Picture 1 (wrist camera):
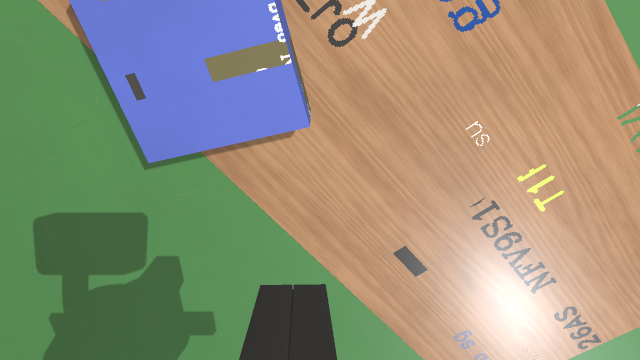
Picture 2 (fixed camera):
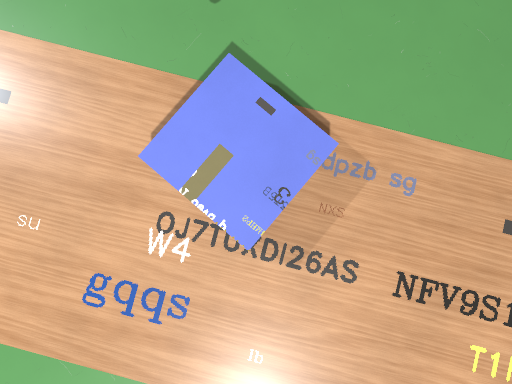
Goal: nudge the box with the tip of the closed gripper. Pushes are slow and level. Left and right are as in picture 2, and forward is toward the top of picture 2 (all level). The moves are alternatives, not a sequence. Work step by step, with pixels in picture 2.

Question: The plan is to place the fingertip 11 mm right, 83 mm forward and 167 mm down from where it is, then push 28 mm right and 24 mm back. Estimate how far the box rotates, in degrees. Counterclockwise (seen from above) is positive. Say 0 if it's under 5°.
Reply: Center of mass: (239, 153)
Path: (187, 70) to (228, 104)
Looking along the push, its line passes 21 mm left of the center of mass.
Pushing on the left turns it clockwise.
Answer: -15

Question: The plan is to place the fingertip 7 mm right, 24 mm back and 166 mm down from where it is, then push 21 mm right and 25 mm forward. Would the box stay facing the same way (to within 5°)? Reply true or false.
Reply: Center of mass: (239, 153)
Path: (177, 227) to (209, 189)
Looking along the push, its line passes 1 mm right of the center of mass.
That leaves almost no lever to turn it.
Answer: true

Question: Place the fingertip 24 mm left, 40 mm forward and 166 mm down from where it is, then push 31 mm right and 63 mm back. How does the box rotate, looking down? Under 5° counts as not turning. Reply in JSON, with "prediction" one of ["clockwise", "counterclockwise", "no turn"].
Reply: Center of mass: (239, 153)
Path: (134, 133) to (179, 226)
Looking along the push, its line passes 58 mm right of the center of mass.
Pushing on the right turns it counterclockwise.
Answer: {"prediction": "counterclockwise"}

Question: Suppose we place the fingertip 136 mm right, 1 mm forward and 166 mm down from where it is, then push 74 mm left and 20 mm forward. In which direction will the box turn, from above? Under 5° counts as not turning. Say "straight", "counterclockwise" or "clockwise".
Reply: Center of mass: (239, 153)
Path: (372, 190) to (261, 161)
Looking along the push, its line passes 1 mm left of the center of mass.
That leaves almost no lever to turn it.
Answer: straight
